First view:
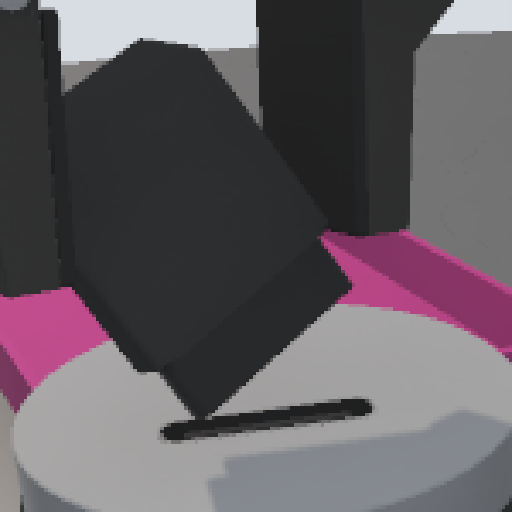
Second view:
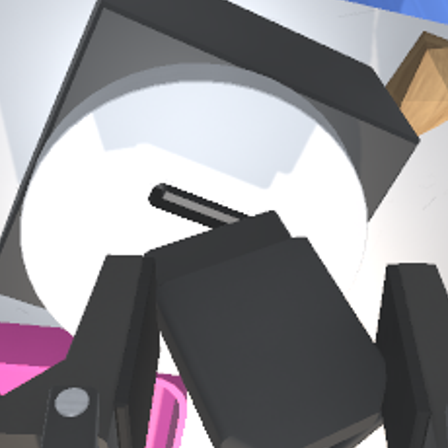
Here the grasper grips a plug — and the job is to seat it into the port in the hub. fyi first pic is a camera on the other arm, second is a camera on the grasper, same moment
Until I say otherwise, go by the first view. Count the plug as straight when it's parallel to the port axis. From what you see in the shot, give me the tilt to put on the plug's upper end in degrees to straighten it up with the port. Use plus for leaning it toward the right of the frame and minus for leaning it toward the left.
31°
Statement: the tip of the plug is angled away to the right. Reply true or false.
true
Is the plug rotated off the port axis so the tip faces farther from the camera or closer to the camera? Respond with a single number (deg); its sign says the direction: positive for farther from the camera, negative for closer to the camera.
-8
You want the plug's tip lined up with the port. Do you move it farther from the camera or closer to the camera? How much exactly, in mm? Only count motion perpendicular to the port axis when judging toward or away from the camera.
0.6 mm farther
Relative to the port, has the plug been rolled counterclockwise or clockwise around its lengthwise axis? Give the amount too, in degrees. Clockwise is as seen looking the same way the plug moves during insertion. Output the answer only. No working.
25° counterclockwise
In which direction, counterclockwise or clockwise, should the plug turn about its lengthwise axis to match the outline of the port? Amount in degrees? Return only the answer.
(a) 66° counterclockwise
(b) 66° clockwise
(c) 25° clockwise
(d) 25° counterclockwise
c
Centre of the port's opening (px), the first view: (267, 419)
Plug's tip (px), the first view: (275, 350)
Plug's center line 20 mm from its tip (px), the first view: (189, 236)
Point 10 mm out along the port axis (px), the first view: (261, 355)
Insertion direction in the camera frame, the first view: [0.05, 0.90, 0.43]
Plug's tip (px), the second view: (210, 237)
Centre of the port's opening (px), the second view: (215, 216)
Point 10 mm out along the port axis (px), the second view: (218, 241)
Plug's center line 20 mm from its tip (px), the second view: (255, 319)
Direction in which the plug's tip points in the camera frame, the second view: [-0.44, -0.70, 0.56]
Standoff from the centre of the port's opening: 10.7 mm
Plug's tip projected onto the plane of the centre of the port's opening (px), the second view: (208, 210)
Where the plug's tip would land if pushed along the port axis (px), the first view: (281, 420)
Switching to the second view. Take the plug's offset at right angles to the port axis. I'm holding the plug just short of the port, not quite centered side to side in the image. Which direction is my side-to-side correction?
Rightward.
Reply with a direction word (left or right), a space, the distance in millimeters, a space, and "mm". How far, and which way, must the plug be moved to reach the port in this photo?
right 1.4 mm
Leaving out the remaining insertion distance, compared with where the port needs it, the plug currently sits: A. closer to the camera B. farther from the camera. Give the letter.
A
